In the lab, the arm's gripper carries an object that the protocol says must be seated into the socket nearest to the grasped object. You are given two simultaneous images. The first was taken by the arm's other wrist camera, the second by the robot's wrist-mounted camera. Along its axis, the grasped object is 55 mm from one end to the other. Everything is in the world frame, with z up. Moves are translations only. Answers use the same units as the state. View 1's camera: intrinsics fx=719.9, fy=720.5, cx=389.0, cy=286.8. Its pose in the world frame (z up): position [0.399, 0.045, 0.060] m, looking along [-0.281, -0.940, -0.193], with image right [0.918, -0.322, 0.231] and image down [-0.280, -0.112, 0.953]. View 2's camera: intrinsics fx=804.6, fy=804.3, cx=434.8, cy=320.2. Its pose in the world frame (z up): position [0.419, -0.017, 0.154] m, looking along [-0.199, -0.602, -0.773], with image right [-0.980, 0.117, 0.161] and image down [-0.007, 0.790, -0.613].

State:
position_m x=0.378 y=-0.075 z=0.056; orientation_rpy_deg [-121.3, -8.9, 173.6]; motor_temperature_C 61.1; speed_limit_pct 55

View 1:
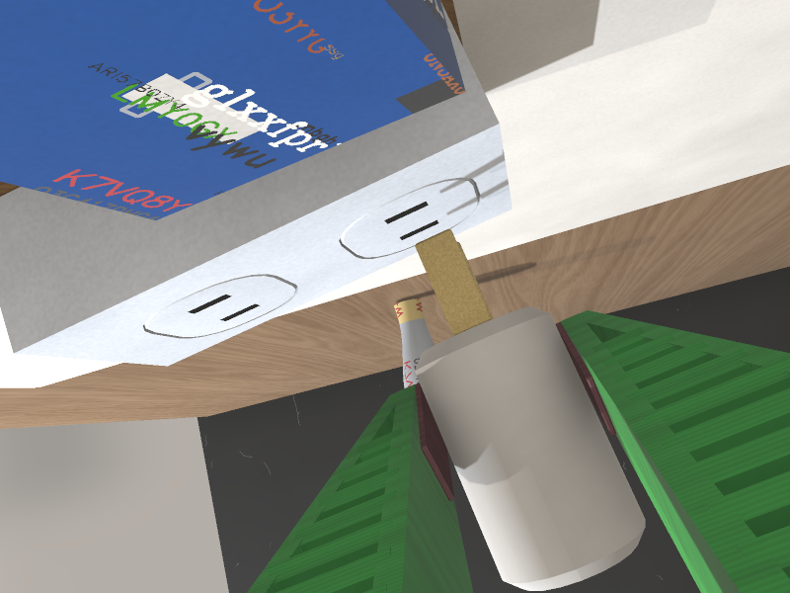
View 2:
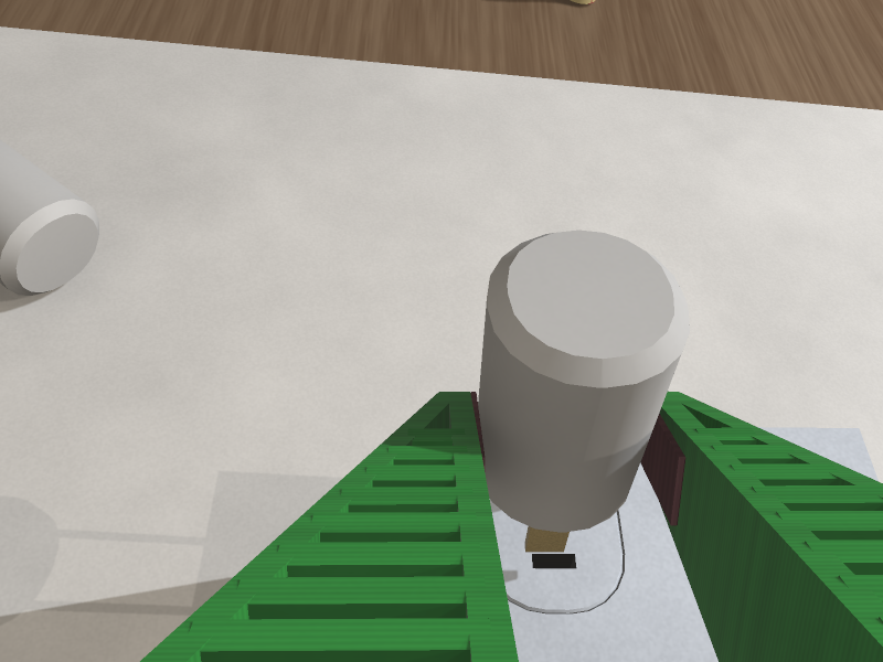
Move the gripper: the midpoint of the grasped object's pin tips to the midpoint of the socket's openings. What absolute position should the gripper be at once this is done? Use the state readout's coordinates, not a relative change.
x=0.375 y=-0.075 z=0.051

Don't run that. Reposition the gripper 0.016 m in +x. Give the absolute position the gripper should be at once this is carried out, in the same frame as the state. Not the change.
x=0.394 y=-0.075 z=0.056
